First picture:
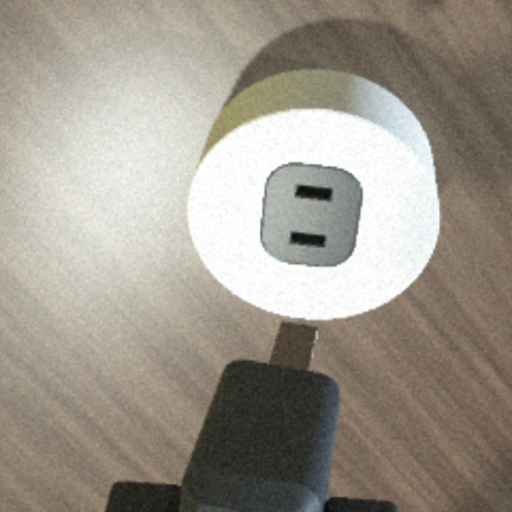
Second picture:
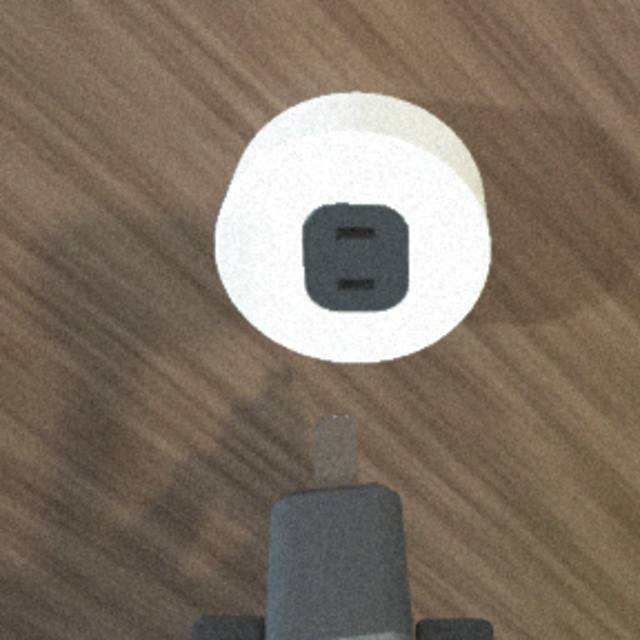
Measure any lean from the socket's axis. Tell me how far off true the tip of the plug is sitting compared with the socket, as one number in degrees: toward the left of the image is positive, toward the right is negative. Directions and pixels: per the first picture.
-6°

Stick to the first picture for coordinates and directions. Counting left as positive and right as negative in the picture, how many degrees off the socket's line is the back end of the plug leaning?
6°

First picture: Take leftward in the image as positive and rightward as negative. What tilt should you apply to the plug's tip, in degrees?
6°

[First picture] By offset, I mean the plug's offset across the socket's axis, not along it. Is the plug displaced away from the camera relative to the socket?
No

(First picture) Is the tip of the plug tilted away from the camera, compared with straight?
Yes
